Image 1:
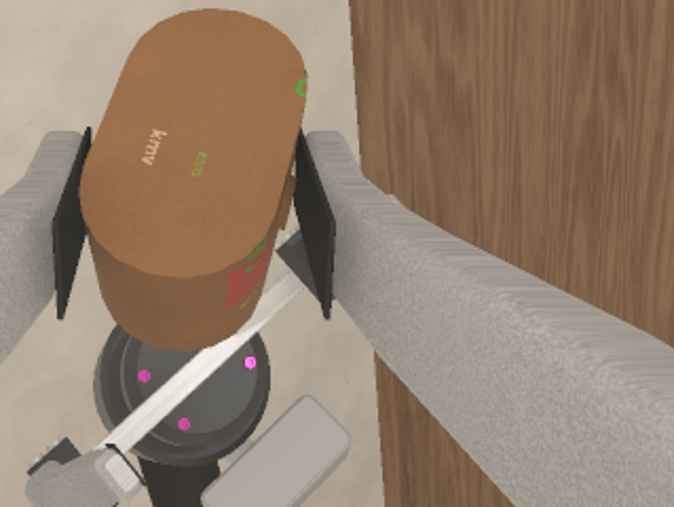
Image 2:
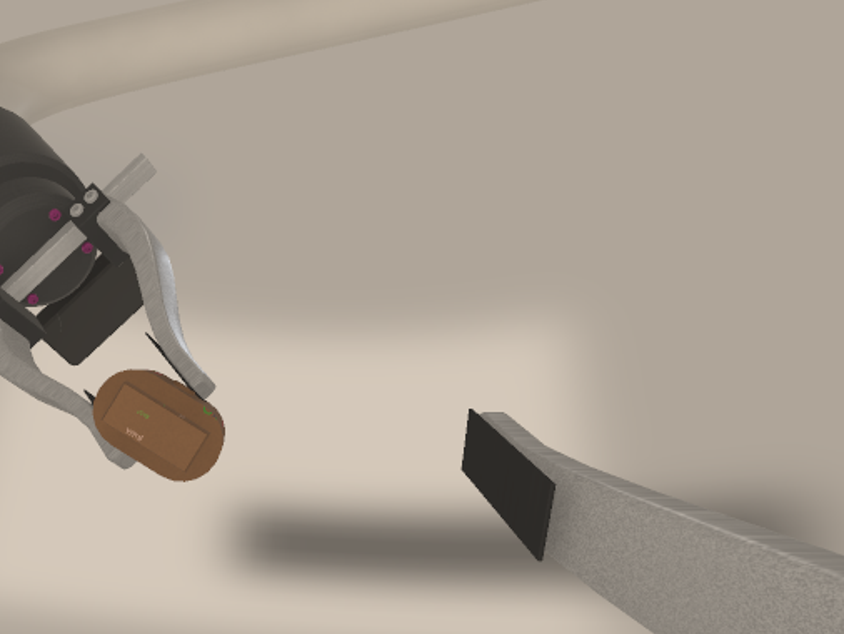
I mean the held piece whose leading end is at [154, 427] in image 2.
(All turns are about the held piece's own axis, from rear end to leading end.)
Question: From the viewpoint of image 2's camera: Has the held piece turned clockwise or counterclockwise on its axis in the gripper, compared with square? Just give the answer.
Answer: counterclockwise
